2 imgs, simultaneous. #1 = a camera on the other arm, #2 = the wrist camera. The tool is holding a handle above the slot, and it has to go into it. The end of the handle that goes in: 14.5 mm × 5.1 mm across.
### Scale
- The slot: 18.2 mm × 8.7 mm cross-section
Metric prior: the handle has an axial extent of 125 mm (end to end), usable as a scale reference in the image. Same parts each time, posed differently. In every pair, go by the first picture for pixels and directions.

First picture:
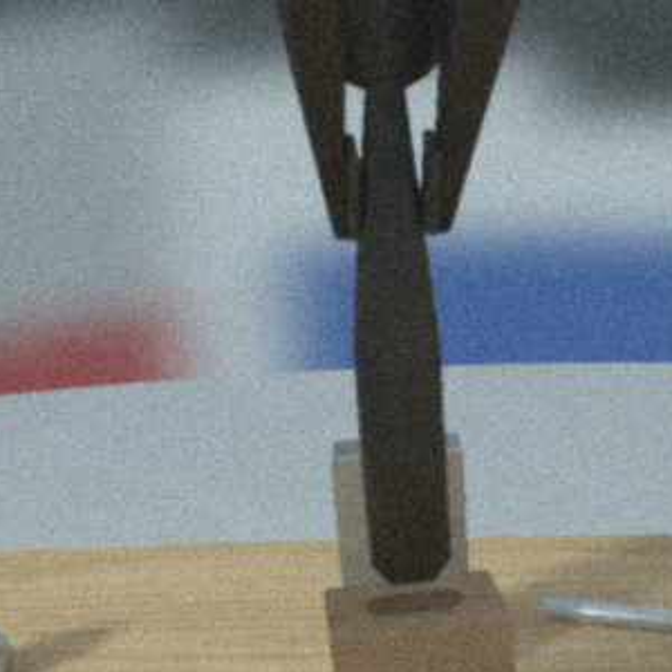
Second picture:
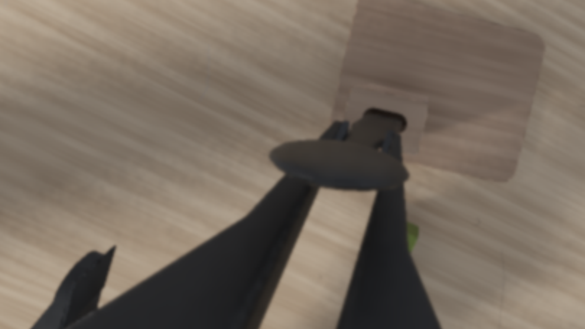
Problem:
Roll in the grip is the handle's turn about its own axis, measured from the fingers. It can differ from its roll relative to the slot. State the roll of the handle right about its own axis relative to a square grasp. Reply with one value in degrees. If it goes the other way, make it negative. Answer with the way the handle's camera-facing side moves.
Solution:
0.0
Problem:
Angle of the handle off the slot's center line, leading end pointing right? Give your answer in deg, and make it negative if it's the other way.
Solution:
0.0
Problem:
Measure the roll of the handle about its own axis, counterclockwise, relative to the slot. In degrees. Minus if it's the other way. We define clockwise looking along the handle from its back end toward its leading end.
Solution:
0.0
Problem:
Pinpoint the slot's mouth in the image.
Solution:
(414,602)

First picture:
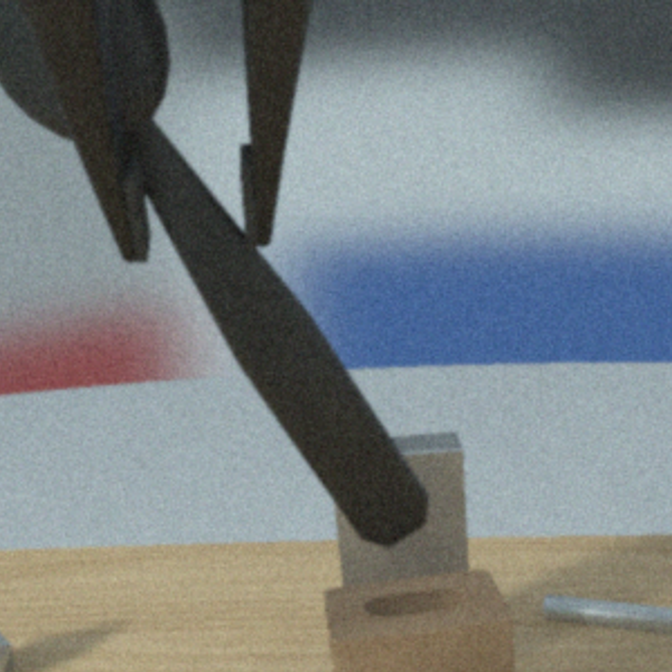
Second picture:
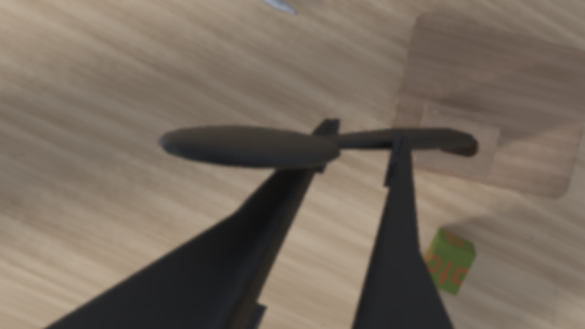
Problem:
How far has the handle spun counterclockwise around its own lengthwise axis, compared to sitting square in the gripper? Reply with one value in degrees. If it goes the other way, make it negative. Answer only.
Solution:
+0.4
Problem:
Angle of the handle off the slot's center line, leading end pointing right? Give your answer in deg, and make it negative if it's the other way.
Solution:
+27.7
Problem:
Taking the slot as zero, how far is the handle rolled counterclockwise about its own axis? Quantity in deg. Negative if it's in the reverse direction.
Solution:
0.0
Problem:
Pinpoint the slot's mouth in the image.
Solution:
(414,602)

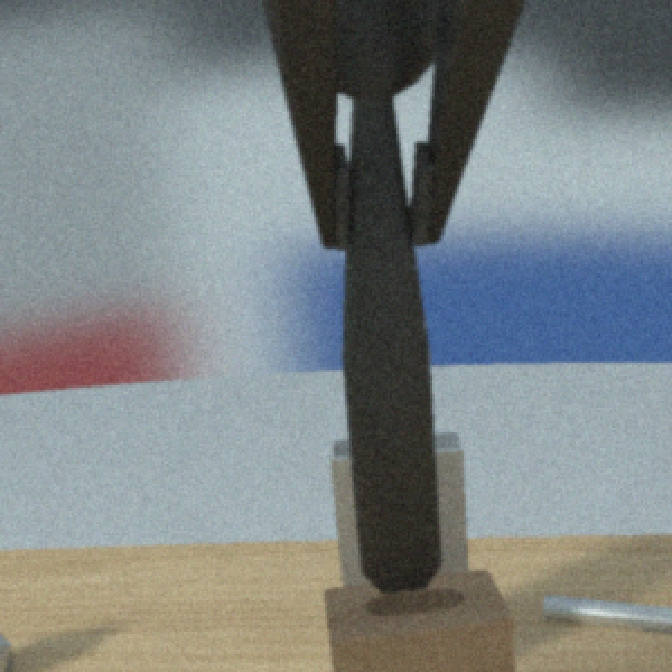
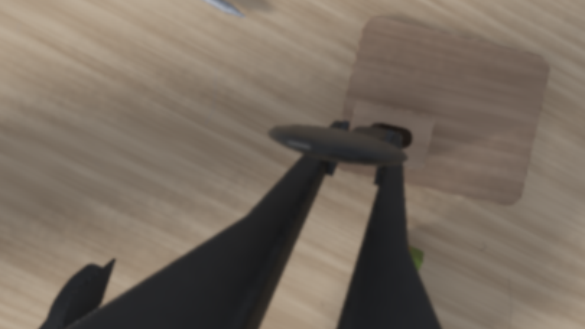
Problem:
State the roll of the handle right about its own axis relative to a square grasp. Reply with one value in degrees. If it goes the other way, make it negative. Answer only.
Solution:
-0.1
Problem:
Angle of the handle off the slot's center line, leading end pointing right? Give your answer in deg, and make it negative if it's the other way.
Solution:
+0.1
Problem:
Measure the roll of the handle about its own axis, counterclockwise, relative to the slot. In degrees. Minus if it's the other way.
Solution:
0.0
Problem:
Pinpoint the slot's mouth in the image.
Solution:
(414,602)
